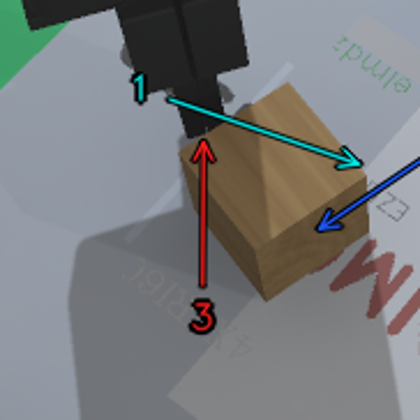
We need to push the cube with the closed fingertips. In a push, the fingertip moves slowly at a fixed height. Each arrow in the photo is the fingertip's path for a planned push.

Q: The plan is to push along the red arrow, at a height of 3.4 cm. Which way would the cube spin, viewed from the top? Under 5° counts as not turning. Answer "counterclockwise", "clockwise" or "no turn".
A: clockwise
